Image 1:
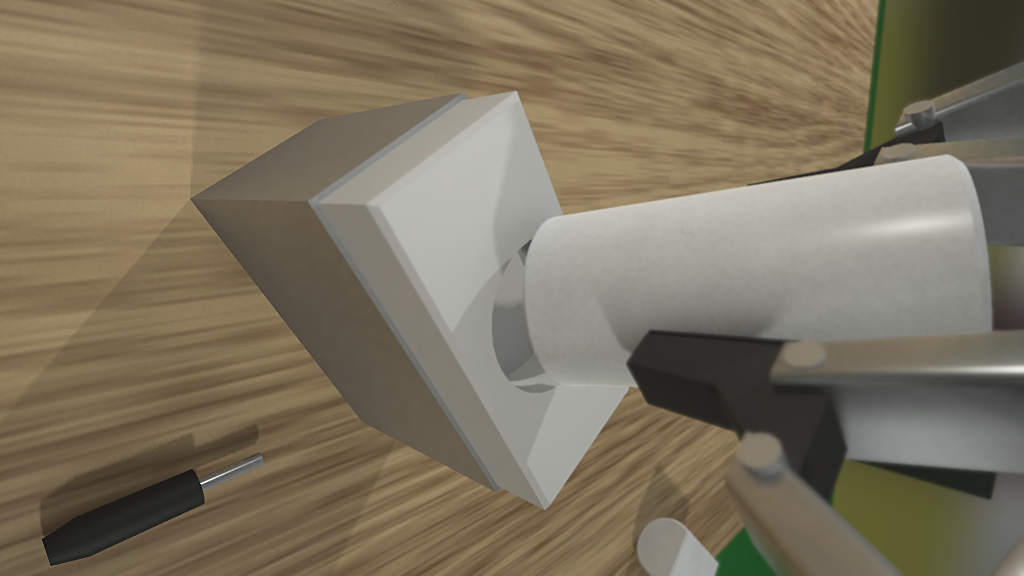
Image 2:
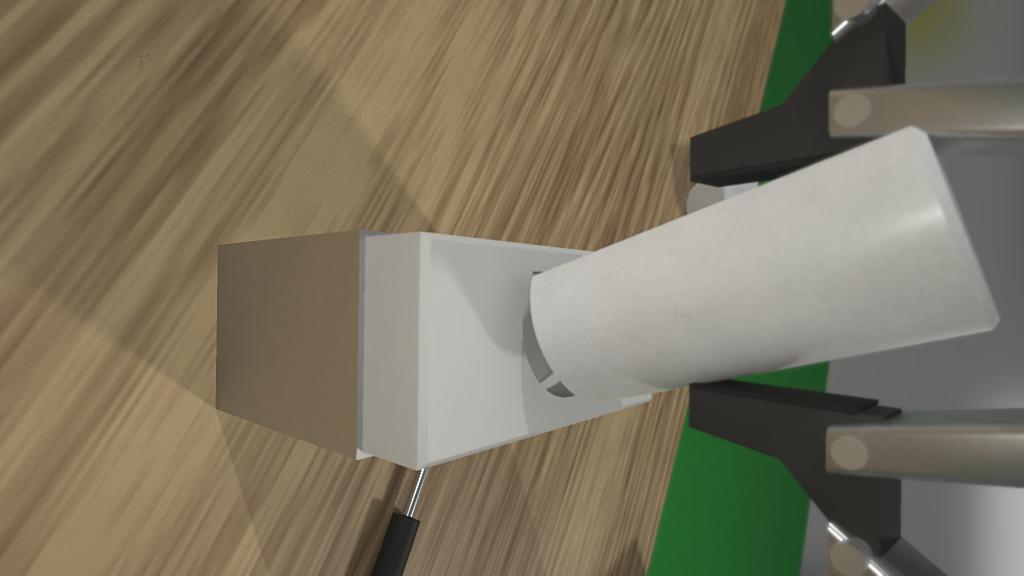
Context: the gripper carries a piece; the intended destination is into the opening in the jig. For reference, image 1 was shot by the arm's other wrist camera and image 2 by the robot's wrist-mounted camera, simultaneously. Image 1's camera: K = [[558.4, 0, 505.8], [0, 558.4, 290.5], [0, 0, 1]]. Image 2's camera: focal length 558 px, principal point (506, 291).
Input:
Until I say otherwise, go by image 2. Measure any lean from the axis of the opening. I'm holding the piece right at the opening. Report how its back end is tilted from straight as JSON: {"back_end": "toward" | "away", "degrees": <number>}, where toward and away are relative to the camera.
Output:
{"back_end": "toward", "degrees": 1.6}
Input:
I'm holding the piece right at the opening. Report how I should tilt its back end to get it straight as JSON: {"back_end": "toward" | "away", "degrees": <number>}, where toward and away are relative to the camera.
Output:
{"back_end": "away", "degrees": 1.6}
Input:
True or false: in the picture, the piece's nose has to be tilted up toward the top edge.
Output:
True
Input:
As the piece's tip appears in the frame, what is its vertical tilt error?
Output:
Tip tilted down
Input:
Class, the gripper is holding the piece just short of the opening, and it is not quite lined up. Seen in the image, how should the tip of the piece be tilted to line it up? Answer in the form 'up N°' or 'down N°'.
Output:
up 16.8°
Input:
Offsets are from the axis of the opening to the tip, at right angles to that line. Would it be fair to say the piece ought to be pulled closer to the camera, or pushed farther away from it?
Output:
pushed
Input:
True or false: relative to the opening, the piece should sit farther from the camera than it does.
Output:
True
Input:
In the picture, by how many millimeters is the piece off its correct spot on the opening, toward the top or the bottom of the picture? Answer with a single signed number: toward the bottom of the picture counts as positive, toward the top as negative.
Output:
+0.8 mm
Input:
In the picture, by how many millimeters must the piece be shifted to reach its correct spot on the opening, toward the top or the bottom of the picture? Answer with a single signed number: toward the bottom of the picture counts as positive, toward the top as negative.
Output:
-0.8 mm
